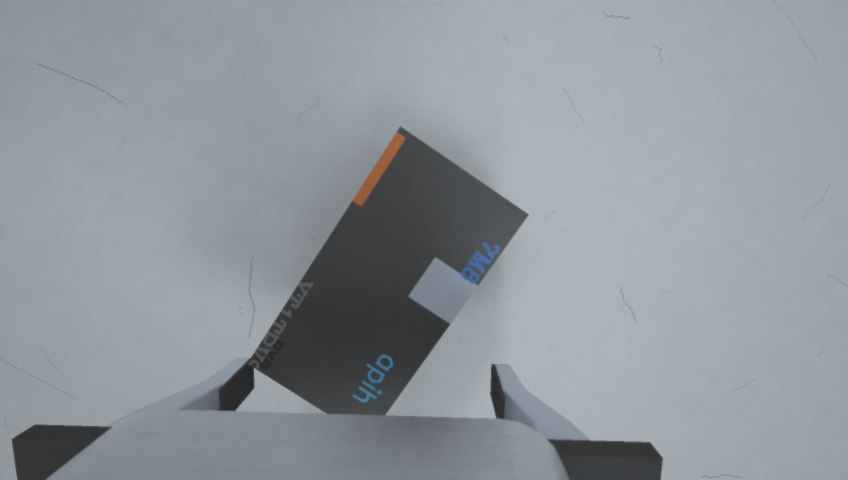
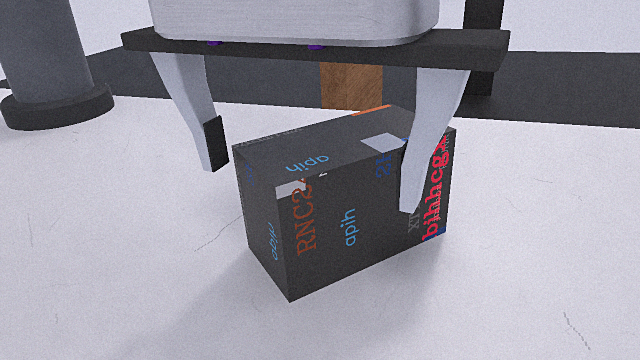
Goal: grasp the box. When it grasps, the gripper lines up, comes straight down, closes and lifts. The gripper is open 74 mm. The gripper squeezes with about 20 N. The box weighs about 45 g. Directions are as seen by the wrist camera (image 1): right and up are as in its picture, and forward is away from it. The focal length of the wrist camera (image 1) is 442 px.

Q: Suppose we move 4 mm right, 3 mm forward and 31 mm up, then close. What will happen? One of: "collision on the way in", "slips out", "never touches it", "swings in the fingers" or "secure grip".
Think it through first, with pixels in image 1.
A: Open fingertips: [270, 273] and [501, 278]
Their height above the table: 36 mm
Way in: clear.
The fingers overlap it by 15 mm from their tips.
Width at the pads: 56 mm
Once gripped, the pads press on it about 20° from head-on.
Weight: about 45 g
Center of mass: [392, 271], 1 mm horizontally from the middle of where it's gripped
The pads can hold that.
Answer: secure grip
